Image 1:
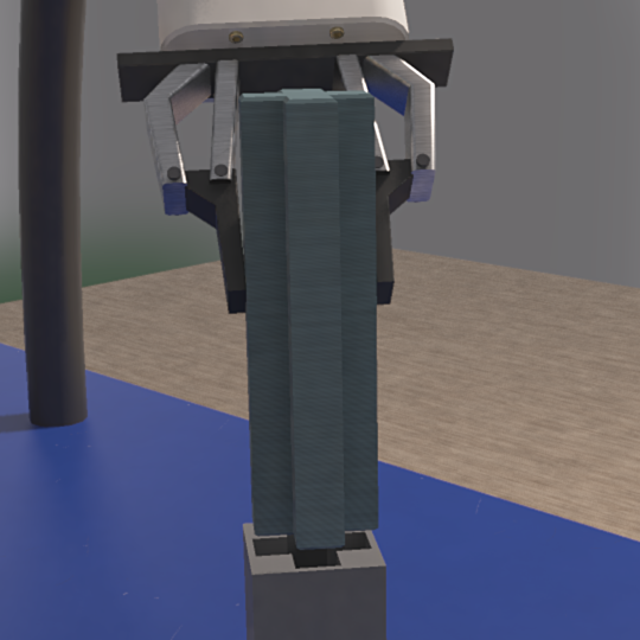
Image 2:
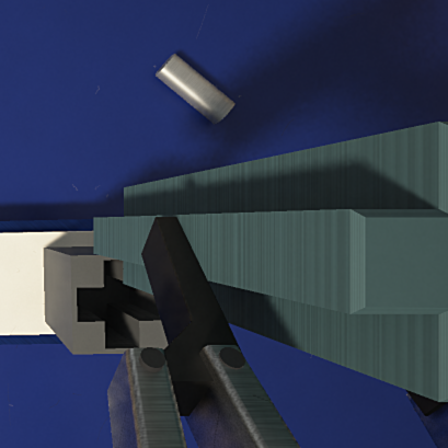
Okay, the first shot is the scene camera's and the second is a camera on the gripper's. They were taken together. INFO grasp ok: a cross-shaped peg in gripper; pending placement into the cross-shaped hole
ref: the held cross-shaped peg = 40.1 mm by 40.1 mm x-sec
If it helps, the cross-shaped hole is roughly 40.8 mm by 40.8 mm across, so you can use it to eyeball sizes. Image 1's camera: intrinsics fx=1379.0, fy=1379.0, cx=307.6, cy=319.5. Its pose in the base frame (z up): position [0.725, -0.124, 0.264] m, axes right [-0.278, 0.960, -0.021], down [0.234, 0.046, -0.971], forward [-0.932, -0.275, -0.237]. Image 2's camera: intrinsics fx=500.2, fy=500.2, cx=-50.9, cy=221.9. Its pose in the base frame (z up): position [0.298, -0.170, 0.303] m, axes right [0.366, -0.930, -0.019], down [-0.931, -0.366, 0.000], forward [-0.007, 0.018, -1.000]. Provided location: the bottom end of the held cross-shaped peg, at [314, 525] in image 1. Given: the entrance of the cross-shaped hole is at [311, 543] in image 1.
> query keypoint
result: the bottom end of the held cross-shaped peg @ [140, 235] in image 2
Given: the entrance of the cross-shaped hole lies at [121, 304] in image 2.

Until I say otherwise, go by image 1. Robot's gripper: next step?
Move the cross-shaped peg 1.2 mm left and 32.0 mm away from the camera. Then guide it straight in.
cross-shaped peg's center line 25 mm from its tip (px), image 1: [313, 453]
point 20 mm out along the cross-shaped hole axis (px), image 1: [310, 490]
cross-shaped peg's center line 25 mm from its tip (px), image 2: [165, 237]
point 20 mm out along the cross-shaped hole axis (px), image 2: [136, 311]
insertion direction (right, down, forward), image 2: [0.02, 0.00, 1.00]
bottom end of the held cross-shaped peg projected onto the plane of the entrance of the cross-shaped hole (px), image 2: [125, 234]
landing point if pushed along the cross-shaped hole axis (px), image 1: [315, 581]
